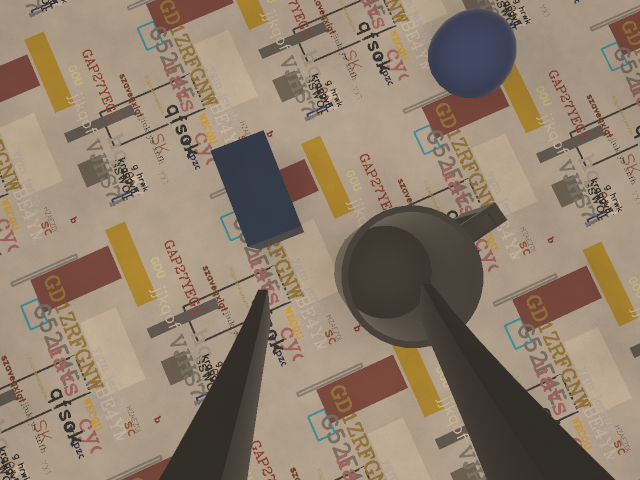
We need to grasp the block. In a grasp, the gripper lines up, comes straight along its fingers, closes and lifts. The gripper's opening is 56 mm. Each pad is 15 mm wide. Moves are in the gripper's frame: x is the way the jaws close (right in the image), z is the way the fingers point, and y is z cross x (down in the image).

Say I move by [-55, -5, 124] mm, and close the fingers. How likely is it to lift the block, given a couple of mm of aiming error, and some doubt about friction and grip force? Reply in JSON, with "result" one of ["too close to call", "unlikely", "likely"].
{"result": "unlikely"}

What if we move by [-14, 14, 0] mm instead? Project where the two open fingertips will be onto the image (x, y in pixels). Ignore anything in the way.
[234, 337] and [380, 332]

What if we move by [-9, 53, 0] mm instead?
[257, 415] and [390, 411]
